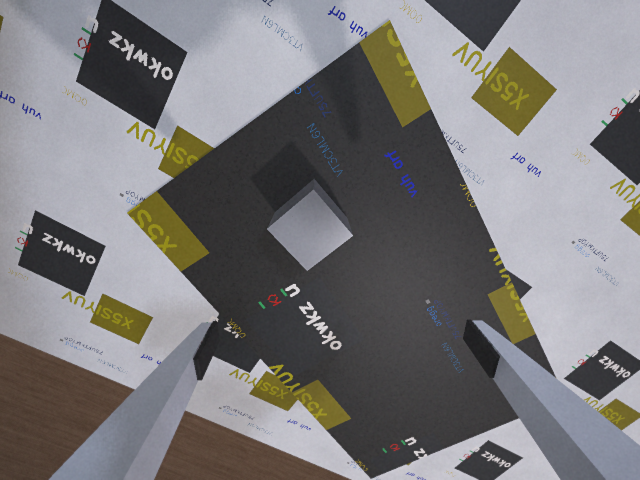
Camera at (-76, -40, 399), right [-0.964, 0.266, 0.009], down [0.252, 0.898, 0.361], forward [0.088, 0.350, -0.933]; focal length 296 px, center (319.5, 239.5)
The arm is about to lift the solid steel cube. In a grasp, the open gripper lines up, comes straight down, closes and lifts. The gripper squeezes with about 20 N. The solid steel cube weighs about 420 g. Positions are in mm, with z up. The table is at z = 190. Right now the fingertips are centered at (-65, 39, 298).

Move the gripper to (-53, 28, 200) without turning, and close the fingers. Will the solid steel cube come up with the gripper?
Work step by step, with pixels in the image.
Open fingertips: (239, 233) and (382, 232)
Their height above the table: 10 mm
Way in: clear.
The fingers overlap it by 27 mm from their tips.
They meet a corner or a slope.
That's too steep for friction to hold.
Answer: No

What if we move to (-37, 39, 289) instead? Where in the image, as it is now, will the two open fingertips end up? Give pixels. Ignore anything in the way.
(166, 331) and (391, 330)

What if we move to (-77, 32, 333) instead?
(210, 380) and (554, 377)
